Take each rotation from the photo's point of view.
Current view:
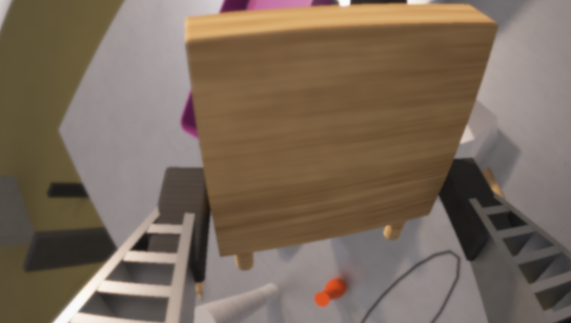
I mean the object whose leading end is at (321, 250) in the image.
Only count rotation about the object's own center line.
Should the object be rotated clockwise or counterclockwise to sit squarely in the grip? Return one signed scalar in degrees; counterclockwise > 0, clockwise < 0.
-9

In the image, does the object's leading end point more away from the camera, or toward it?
away

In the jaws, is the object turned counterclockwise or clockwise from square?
counterclockwise
